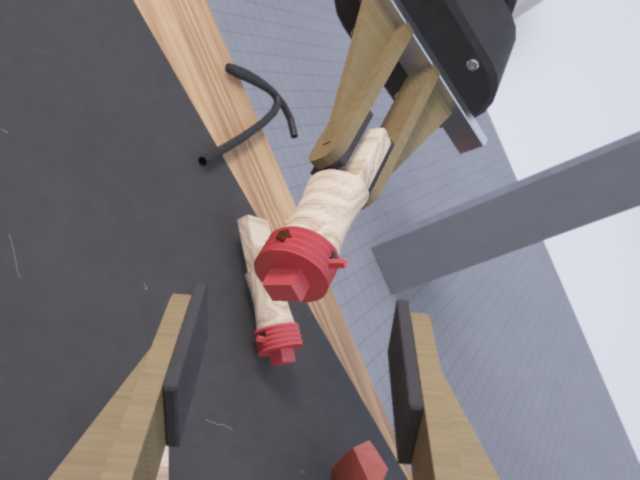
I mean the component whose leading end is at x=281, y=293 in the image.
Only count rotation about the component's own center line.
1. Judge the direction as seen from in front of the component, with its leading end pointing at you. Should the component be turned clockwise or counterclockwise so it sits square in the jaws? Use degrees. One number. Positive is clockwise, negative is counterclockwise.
-15
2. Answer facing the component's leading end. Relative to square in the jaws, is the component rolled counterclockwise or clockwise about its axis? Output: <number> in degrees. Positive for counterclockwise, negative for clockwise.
-15
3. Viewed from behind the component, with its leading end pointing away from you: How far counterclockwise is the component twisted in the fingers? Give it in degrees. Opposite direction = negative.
+15
